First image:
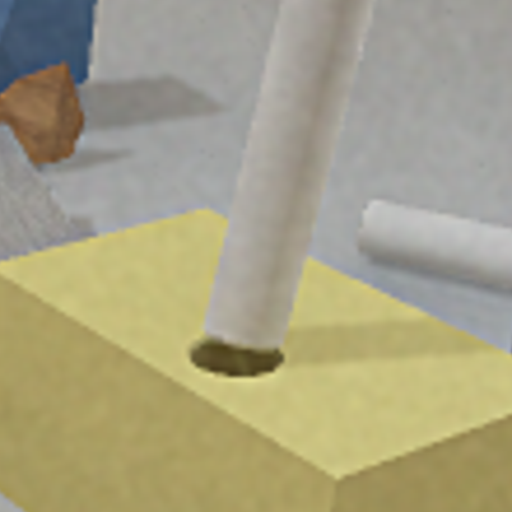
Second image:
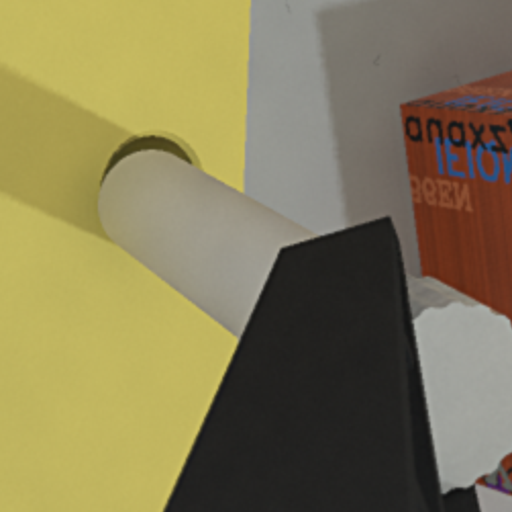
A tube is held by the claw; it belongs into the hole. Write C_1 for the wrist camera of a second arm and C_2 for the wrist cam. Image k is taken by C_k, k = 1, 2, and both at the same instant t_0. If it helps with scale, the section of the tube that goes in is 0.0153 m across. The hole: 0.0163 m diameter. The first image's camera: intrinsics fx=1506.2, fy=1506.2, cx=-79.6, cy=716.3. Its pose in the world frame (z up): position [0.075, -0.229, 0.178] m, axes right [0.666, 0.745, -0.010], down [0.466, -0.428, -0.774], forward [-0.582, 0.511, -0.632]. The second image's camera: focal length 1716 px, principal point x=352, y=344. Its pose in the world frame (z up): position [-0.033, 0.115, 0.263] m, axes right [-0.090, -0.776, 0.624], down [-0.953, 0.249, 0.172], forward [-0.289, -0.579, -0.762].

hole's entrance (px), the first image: x=234, y=355
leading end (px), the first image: x=241, y=340
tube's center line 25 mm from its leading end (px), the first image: x=276, y=202
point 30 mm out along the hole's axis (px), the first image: x=255, y=195
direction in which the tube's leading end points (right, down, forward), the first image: [-0.16, 0.88, 0.45]
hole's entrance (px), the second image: x=153, y=192
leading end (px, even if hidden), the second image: x=147, y=201
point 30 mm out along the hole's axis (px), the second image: x=275, y=216
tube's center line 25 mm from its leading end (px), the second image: x=205, y=239
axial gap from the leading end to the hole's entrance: 2 mm
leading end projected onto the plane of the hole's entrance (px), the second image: x=140, y=199
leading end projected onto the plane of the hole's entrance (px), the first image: x=240, y=350

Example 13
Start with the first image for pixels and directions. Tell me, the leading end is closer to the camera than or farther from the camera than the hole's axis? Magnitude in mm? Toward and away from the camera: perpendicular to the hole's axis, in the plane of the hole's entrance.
2 mm farther

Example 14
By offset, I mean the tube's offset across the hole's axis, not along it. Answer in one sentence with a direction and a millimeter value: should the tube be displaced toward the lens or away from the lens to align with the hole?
It should be displaced 2 mm toward the lens.

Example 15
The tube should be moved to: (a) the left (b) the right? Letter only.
a

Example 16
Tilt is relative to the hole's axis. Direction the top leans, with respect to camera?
Away from the camera.

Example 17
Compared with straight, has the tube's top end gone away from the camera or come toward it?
Away

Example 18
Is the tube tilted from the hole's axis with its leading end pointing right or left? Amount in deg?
7° left
